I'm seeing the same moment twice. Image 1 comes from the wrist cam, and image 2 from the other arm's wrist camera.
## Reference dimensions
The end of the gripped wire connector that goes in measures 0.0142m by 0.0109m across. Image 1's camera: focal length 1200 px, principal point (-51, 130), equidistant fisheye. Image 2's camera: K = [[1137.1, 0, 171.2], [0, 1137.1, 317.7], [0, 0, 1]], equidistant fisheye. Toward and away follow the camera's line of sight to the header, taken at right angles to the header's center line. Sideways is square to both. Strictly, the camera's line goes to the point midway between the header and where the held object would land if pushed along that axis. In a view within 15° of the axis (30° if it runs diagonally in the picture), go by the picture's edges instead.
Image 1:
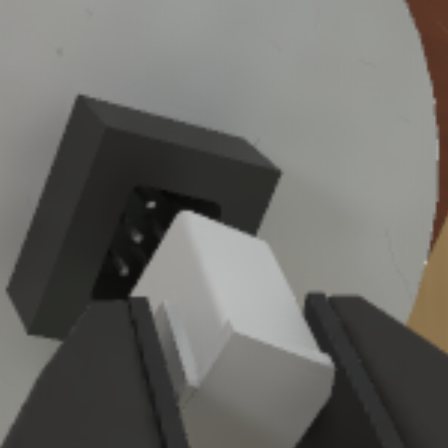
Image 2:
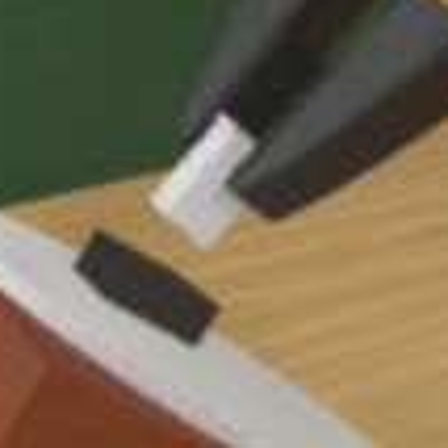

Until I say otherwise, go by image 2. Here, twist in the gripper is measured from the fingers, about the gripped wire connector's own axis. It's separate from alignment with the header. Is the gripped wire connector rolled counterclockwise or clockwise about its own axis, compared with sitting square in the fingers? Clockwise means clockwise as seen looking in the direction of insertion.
Clockwise
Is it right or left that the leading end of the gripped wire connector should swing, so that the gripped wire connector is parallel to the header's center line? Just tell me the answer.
Right
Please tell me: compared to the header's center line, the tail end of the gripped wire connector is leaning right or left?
Right
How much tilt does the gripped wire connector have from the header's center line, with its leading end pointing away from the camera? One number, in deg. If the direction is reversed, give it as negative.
5
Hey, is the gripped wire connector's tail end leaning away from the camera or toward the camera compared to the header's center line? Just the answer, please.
Toward
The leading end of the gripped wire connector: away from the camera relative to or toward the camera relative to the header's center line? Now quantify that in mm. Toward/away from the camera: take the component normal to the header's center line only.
Toward, 1.0 mm
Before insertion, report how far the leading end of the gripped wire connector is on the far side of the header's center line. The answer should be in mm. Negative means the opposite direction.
-1.0
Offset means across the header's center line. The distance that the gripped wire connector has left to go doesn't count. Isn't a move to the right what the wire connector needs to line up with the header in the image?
Yes
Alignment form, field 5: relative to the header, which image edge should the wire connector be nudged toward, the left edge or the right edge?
Right edge
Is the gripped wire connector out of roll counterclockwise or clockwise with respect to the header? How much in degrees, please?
Clockwise, 6 degrees
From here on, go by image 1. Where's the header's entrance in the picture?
(156, 253)
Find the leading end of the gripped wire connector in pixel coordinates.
(193, 281)
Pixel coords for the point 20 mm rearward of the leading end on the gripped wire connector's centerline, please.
(233, 392)
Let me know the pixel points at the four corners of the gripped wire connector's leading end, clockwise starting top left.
(180, 206), (272, 243), (205, 350), (115, 317)
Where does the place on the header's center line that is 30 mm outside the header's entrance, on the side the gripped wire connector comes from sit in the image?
(265, 395)
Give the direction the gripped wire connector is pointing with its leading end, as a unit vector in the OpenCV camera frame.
[0.00, -0.39, 0.92]
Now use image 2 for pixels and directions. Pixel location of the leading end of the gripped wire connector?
(177, 224)
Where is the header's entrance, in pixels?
(158, 266)
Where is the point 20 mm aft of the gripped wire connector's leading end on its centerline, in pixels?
(238, 156)
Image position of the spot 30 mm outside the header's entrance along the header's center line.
(231, 151)
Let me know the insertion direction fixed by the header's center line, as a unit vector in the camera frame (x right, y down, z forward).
[-0.53, 0.84, 0.10]
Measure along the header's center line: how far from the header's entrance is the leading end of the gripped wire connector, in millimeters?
10.2 mm
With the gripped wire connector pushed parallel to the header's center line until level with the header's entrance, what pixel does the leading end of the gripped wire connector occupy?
(153, 263)
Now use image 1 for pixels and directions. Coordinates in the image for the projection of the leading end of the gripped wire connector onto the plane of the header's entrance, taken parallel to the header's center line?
(160, 239)
